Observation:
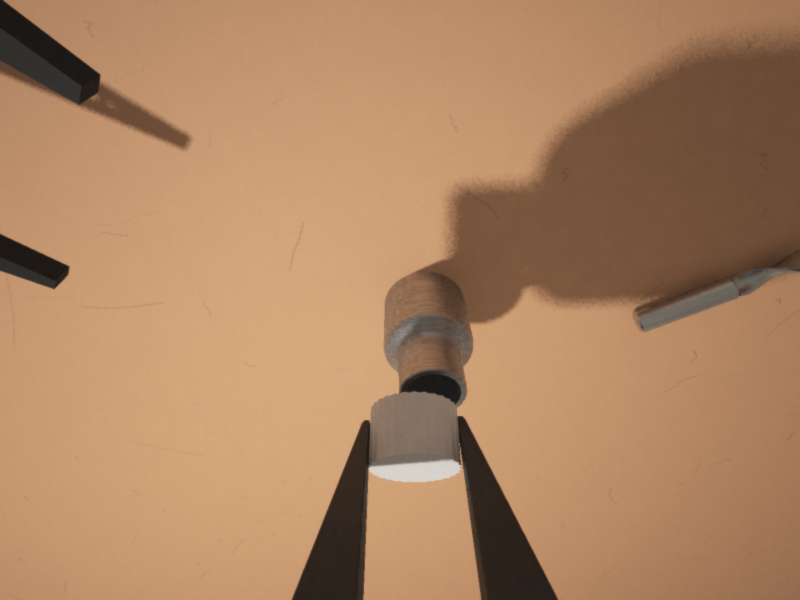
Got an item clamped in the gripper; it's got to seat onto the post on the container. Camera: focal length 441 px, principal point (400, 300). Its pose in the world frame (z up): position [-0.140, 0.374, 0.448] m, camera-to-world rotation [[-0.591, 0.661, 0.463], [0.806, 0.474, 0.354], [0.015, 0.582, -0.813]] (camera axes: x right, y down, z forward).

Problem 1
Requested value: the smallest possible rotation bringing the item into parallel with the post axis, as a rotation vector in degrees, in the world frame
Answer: [9, -14, 0]

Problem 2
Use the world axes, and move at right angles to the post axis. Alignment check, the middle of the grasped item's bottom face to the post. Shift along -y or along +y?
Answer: +y

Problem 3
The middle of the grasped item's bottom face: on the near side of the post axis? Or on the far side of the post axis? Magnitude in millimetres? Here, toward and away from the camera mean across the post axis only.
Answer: Far side, 2.6 mm

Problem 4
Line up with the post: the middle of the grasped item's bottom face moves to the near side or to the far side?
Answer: Near side

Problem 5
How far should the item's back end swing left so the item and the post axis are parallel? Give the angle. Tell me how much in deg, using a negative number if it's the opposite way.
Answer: -2.5

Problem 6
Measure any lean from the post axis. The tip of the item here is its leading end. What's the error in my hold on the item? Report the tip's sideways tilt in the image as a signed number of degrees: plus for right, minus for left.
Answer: 2.5°

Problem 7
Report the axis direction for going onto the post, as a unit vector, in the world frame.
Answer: [0.00, 0.00, -1.00]

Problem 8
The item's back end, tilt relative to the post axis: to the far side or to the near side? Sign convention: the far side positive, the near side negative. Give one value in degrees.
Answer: 16.7
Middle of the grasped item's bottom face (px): (413, 410)
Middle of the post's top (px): (433, 394)
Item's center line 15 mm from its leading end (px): (414, 457)
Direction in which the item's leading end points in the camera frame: [0.01, -0.79, 0.61]
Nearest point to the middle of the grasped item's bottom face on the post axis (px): (434, 404)
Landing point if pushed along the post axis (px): (413, 400)
